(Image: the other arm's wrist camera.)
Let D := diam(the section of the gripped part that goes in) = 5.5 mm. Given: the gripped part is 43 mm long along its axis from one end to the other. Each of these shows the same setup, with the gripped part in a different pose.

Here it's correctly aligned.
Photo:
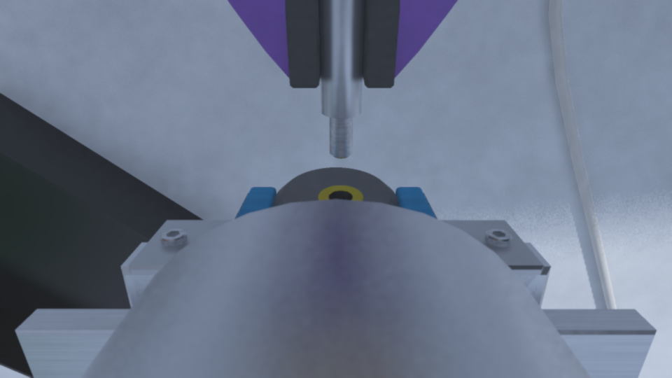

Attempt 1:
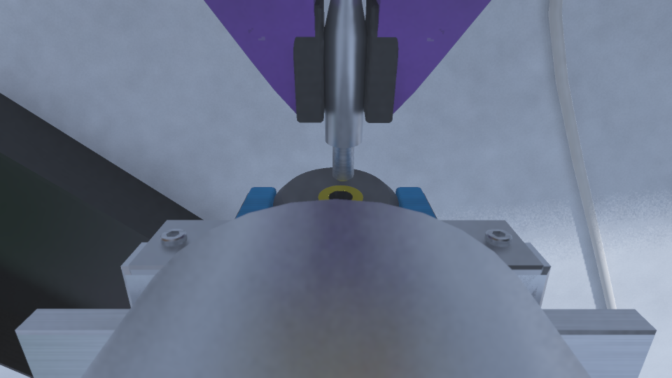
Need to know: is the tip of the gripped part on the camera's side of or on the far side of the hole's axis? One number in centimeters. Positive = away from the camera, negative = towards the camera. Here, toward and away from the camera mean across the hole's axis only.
0.40
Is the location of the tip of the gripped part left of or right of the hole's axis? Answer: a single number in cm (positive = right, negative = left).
0.05
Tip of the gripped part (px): [342, 177]
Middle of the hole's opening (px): [340, 196]
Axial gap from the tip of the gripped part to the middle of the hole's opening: 0.35 cm

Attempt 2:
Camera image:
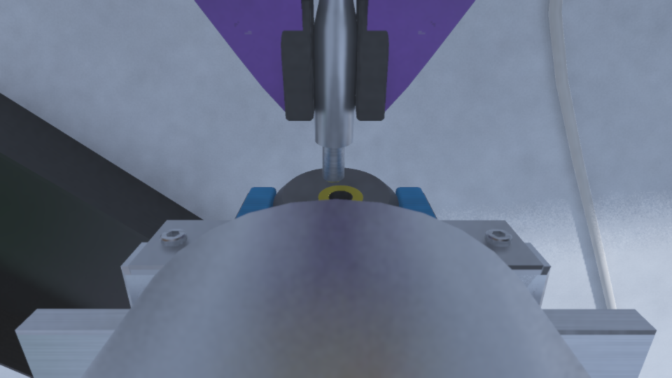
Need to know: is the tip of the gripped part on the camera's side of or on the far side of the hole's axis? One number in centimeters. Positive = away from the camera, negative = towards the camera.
0.14
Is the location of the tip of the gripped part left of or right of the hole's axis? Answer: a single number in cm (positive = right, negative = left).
-0.19
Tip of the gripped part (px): [333, 178]
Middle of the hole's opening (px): [340, 196]
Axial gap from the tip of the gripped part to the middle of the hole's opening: 0.45 cm

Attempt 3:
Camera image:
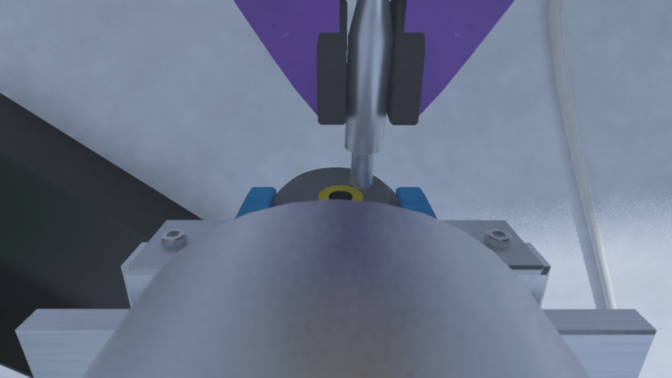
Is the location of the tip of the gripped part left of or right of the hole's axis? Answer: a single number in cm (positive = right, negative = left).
0.50
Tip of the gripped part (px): [360, 185]
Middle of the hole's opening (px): [340, 196]
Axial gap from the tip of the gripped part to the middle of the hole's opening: 0.35 cm

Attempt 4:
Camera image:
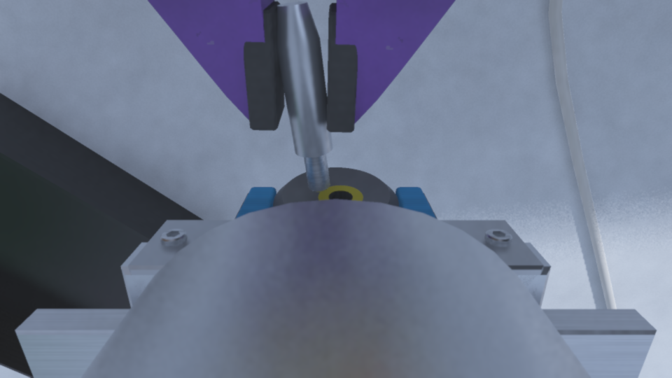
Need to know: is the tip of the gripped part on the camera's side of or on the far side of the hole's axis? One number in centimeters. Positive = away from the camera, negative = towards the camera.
0.03
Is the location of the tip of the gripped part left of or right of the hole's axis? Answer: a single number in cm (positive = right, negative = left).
-0.53
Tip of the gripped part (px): [319, 188]
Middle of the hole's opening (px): [340, 196]
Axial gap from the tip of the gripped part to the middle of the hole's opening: 0.24 cm

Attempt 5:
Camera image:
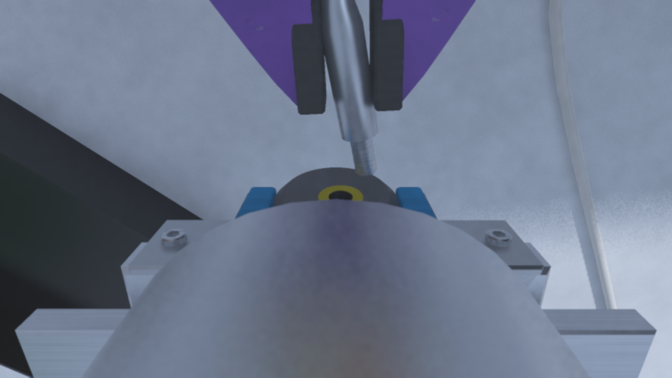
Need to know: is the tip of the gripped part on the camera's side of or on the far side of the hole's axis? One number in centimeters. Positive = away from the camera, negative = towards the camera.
0.32
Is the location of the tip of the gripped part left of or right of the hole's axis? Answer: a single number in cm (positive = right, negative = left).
0.65
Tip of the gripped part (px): [366, 172]
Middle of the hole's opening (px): [340, 196]
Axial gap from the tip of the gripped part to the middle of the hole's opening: 0.55 cm

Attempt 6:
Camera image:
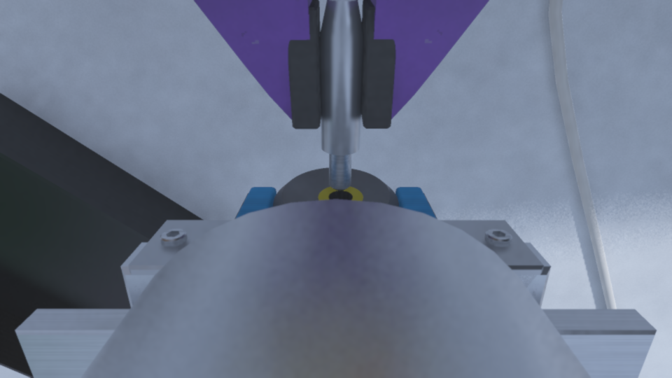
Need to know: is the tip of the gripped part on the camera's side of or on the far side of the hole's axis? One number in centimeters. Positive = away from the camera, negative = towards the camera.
0.01
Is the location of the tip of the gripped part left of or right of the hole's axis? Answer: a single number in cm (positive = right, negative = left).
-0.02
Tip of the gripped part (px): [339, 186]
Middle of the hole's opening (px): [340, 196]
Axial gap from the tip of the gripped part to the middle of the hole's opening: 0.30 cm

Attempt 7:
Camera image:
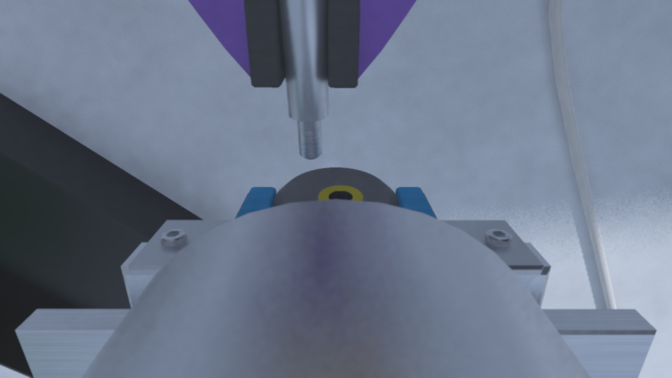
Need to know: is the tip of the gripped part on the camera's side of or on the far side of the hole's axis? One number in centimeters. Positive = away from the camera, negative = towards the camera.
0.00
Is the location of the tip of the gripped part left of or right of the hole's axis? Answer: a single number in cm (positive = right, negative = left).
-0.72
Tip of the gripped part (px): [310, 155]
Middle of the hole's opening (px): [340, 196]
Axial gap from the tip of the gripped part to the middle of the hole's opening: 1.19 cm
